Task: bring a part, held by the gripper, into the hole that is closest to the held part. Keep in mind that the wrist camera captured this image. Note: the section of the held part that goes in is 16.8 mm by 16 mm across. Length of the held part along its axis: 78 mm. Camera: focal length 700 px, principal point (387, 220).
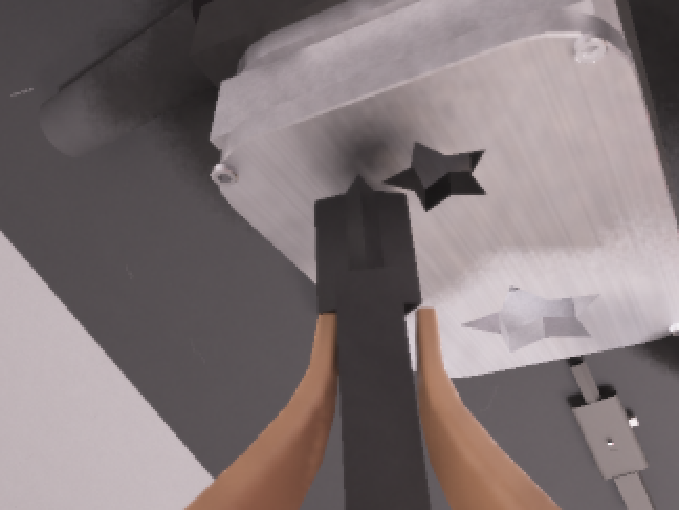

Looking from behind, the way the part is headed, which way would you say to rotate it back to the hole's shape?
Counterclockwise.
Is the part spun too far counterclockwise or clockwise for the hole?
Clockwise
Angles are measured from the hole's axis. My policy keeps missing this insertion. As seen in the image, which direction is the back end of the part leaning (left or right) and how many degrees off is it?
Right, 5 degrees
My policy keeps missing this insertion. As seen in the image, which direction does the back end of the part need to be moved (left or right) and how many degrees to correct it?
Left, 5 degrees
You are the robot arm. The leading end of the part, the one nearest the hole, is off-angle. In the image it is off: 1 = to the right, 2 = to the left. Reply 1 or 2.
2
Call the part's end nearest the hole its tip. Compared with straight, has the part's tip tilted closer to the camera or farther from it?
Farther from the camera.
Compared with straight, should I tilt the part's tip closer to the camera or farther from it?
Closer to the camera.
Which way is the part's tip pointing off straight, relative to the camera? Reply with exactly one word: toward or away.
away
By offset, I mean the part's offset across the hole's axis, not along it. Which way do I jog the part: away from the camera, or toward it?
toward
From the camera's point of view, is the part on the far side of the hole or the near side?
The far side
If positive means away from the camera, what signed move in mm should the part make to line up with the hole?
-4.1 mm
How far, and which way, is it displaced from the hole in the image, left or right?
14.4 mm left
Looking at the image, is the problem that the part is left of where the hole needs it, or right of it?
It's left of it.
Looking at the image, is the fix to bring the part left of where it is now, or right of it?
The fix is to bring it right.
